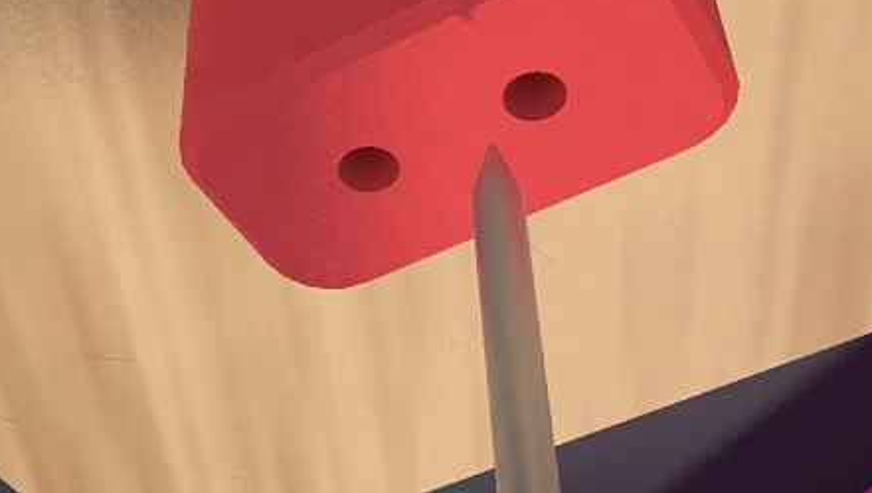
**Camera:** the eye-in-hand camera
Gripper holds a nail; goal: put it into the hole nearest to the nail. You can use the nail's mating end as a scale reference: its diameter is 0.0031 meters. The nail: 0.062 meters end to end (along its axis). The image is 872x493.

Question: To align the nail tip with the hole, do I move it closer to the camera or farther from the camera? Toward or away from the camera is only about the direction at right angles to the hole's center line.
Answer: Farther
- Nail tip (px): (491, 146)
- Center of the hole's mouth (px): (534, 96)
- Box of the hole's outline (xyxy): [502, 71, 567, 120]
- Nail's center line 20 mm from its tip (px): (519, 407)
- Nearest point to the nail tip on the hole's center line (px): (544, 165)
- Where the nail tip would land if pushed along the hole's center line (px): (483, 77)
